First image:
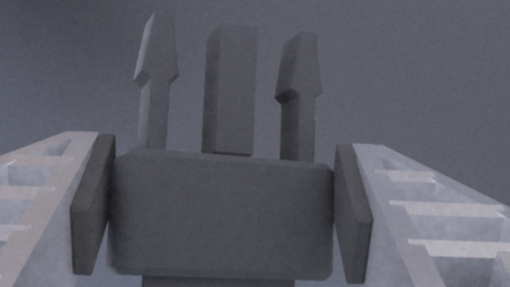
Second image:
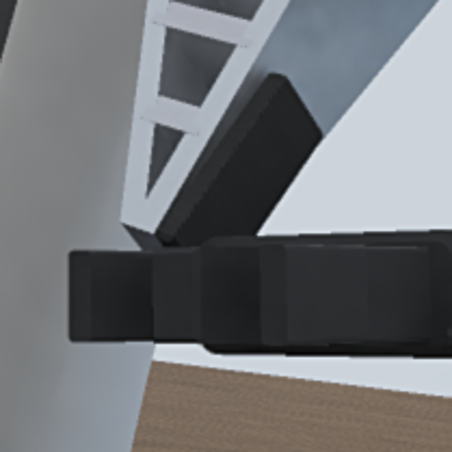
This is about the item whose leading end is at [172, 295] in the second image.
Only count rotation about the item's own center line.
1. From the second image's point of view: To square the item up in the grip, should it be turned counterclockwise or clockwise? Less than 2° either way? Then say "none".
clockwise
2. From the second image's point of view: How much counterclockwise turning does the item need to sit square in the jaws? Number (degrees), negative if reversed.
-16
